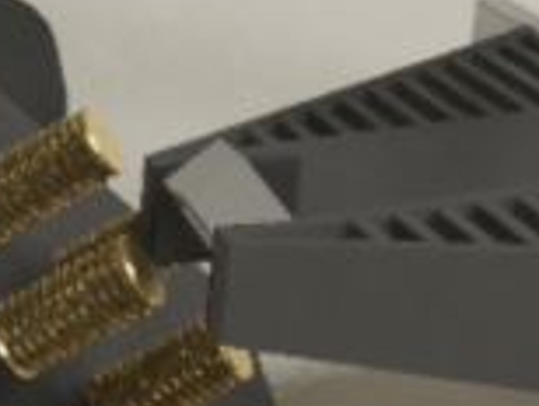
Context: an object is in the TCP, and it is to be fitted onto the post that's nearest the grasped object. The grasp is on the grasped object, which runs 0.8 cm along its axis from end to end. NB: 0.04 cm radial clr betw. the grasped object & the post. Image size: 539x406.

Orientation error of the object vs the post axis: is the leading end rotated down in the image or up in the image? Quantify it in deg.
Down, 9 degrees
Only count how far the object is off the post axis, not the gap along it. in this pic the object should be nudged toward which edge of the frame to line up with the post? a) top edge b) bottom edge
a
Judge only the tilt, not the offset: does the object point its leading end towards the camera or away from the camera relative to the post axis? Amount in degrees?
Towards, 19 degrees
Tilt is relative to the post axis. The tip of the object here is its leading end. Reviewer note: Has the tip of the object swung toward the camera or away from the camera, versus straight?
The tip has swung 19° toward the camera.
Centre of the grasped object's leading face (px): (210, 243)
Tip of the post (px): (143, 268)
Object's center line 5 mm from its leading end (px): (244, 217)
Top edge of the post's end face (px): (124, 233)
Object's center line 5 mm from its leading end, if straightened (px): (246, 223)
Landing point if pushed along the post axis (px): (152, 275)
